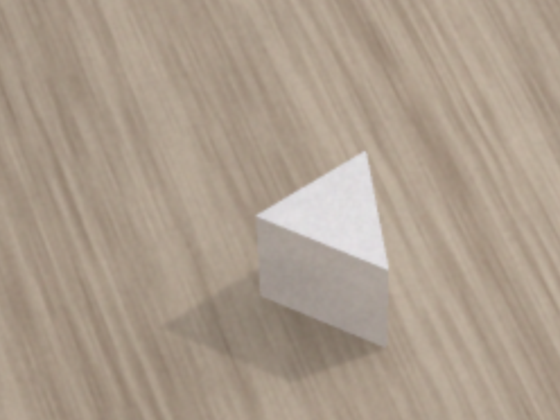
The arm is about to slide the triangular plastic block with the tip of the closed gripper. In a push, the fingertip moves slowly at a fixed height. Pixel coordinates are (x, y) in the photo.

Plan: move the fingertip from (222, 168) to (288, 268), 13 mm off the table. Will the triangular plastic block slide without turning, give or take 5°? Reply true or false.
false
